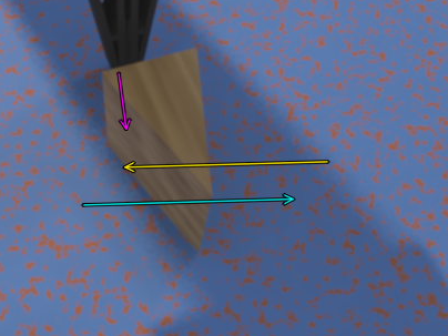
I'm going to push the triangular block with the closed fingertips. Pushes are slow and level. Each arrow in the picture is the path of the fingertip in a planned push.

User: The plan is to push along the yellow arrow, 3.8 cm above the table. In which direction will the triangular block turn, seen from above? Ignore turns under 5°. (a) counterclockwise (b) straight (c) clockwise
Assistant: c
